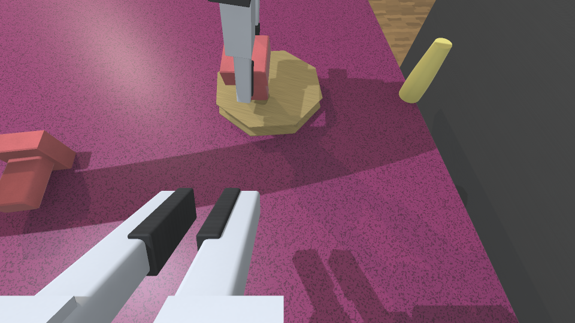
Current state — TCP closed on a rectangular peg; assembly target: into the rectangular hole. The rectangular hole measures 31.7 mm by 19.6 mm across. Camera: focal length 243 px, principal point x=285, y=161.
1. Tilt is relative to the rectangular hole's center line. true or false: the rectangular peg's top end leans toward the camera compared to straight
true
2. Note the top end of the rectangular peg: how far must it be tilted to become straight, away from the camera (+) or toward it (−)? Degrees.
12°
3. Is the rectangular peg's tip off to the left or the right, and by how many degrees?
The right, 6°
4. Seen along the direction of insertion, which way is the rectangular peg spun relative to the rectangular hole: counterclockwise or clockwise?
It's spun counterclockwise.
